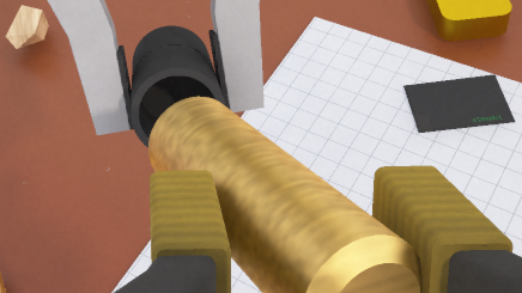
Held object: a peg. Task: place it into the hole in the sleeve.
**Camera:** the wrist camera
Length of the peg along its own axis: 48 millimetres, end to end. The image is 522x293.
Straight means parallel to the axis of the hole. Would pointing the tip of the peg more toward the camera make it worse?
Yes
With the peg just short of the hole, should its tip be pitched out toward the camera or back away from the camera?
Back away from the camera
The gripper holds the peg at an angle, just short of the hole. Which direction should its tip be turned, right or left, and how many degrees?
Right, 19 degrees
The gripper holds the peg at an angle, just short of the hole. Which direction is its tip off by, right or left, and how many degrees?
Left, 19 degrees
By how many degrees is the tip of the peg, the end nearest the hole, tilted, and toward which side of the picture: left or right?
19° to the left
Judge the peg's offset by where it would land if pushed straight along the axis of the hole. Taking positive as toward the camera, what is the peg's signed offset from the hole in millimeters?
+4.8 mm
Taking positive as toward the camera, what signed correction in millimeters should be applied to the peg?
-4.8 mm
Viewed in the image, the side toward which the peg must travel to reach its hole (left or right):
Left
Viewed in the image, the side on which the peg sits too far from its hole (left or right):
Right
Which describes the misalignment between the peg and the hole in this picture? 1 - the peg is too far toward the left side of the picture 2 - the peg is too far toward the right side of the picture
2
